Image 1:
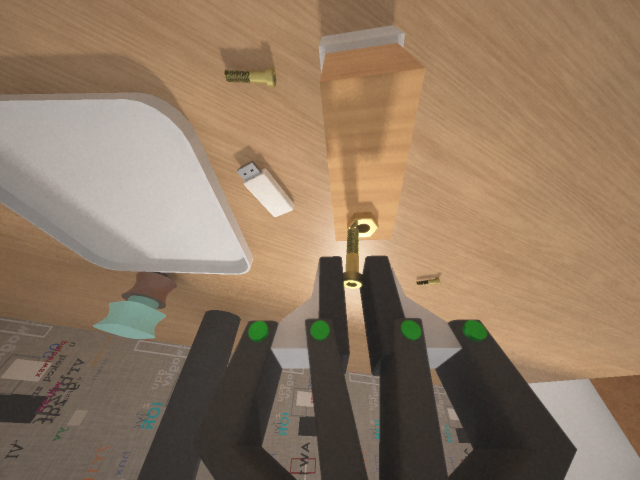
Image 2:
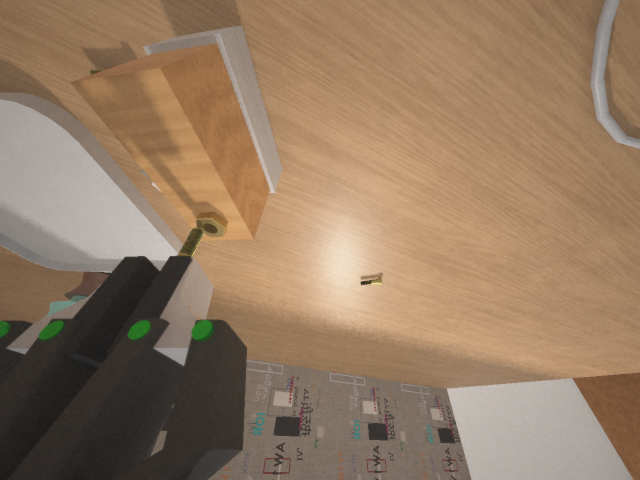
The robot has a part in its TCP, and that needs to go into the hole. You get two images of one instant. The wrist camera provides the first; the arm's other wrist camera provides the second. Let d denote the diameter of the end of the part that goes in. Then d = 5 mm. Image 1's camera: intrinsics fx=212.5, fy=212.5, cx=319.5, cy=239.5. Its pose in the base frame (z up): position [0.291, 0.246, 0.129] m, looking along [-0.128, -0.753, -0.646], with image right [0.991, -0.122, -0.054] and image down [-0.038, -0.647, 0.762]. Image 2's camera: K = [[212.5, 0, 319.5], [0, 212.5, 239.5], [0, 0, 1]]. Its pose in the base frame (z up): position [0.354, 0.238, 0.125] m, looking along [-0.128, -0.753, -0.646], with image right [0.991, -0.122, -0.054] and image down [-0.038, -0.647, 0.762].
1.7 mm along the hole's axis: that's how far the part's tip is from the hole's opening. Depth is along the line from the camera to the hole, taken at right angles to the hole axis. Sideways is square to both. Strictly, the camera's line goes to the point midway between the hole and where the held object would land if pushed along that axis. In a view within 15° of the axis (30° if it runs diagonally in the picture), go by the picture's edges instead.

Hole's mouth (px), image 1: (362, 228)
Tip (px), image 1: (353, 231)
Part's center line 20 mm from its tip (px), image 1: (351, 274)
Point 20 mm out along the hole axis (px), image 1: (367, 268)
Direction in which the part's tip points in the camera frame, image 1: [0.11, -0.82, 0.57]
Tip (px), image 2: (198, 231)
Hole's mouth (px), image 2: (210, 228)
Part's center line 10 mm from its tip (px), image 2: (187, 251)
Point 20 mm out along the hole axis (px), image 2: (188, 268)
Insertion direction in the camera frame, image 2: [0.05, -0.76, 0.65]
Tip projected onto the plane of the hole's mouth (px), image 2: (200, 228)
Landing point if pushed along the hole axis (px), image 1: (353, 228)
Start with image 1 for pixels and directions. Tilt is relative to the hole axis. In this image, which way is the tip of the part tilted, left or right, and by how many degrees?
Right, 4 degrees
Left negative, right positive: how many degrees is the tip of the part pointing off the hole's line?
4°
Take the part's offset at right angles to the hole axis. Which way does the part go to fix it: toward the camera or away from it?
Away from the camera, 0.9 mm.
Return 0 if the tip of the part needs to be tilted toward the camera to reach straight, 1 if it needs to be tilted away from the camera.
1
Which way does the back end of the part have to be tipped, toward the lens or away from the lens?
Toward the lens
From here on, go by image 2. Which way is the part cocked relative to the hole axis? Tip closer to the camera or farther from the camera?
Closer
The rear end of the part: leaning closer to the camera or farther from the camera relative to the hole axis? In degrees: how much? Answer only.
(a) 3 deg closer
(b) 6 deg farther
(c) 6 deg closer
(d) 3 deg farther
b
